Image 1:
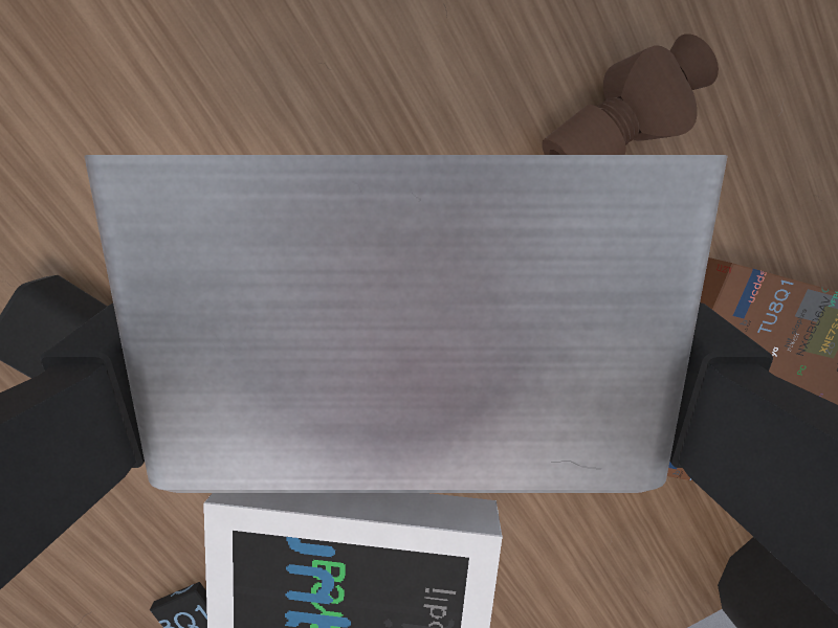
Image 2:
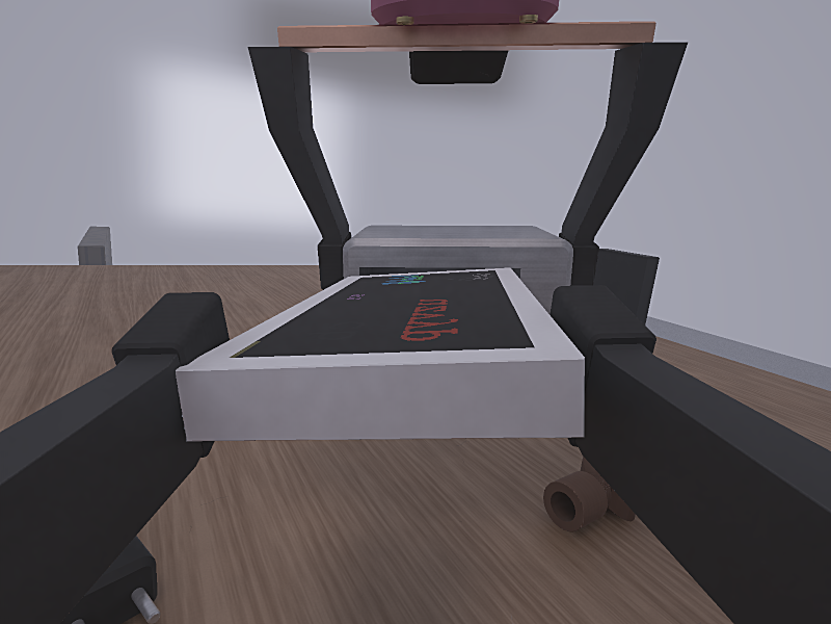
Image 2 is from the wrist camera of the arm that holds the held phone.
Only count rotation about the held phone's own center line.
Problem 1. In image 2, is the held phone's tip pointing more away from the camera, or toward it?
Away

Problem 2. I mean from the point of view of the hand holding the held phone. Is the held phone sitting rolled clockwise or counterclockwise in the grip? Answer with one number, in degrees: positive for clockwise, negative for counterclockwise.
-3
